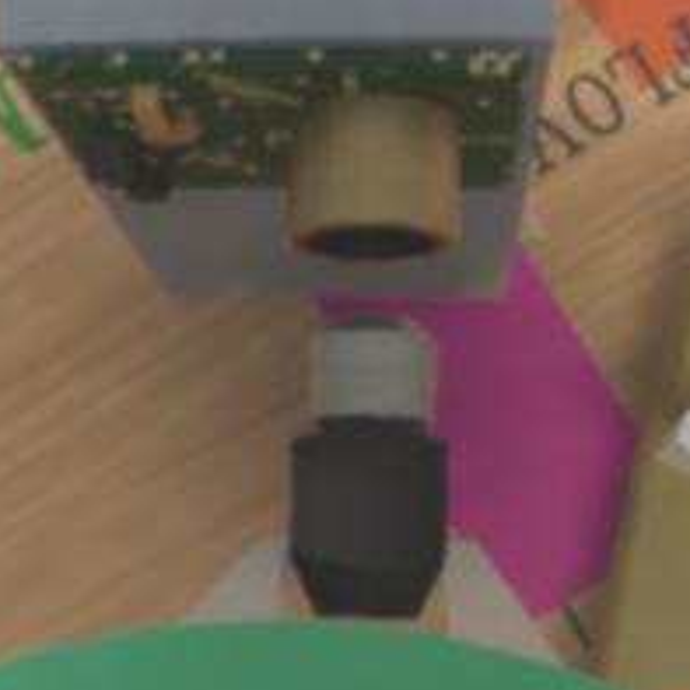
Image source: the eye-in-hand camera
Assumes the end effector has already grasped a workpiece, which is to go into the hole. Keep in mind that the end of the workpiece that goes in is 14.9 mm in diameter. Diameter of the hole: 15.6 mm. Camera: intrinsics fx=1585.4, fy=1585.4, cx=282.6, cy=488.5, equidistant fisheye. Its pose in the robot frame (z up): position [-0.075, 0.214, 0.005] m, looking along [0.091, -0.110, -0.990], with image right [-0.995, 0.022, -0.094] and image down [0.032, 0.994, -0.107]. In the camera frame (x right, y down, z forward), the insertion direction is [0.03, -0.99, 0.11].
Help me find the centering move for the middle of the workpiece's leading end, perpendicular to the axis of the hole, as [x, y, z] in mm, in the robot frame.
[0.0, 0.0, 1.4]
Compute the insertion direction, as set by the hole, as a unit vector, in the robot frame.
[-0.05, -1.00, 0.00]
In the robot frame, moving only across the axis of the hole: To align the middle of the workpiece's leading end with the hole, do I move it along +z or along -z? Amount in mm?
1.4 mm +z
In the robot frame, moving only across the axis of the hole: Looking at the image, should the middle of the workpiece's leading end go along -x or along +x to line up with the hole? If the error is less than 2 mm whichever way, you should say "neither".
neither
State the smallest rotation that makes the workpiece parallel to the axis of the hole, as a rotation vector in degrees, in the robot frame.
[1, 0, 0]
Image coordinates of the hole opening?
[372, 243]
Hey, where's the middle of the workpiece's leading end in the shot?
[372, 323]
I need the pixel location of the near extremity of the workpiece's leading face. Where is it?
[372, 314]
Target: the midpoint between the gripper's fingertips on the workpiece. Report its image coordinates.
[368, 560]
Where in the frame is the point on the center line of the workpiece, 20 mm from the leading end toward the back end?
[369, 493]
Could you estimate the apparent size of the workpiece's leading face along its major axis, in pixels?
88
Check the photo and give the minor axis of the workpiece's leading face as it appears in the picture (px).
17
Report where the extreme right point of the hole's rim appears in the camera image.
[438, 244]
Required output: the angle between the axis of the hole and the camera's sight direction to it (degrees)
75
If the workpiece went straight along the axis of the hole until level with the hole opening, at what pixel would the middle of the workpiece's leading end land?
[373, 246]
